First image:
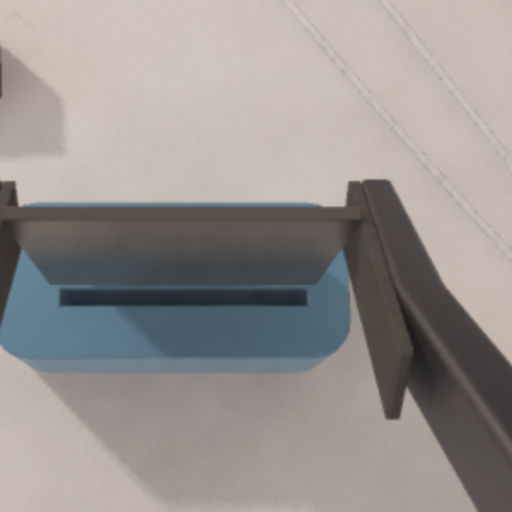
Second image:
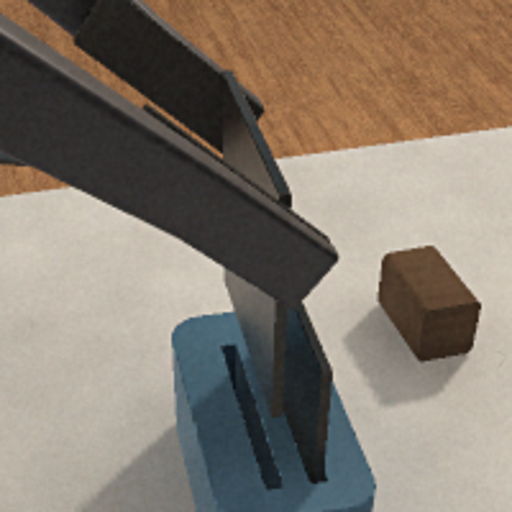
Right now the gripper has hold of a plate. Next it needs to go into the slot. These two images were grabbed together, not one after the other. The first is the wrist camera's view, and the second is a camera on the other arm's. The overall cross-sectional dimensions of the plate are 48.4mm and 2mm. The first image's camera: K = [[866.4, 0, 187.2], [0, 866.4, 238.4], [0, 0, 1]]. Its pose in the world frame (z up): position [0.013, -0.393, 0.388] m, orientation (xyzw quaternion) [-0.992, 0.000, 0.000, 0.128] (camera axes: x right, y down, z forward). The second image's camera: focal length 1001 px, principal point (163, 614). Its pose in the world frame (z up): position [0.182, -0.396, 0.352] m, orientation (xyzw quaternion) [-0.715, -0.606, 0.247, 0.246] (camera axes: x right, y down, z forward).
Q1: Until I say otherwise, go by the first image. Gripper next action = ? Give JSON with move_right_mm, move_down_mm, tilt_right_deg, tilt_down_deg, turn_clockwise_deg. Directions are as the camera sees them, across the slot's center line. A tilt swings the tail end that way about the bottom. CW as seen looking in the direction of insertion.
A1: {"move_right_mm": 0.0, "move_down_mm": 0.0, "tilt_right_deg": 0, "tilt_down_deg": 0, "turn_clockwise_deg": 0}
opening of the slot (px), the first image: (183, 297)
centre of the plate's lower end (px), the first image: (183, 279)
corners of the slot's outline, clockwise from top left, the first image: (60, 288), (306, 288), (307, 305), (59, 305)
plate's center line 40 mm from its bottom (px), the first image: (181, 219)
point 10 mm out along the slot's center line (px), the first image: (183, 287)
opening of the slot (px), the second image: (249, 411)
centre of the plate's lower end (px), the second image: (250, 343)
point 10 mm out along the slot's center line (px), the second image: (250, 372)
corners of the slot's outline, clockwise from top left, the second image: (220, 346), (235, 344), (283, 487), (266, 489)
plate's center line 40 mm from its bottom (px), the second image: (253, 143)
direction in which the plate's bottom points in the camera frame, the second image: [0.06, 0.65, 0.76]
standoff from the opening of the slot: 0.017 m
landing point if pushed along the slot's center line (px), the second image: (249, 411)
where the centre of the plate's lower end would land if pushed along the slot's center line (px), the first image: (183, 297)
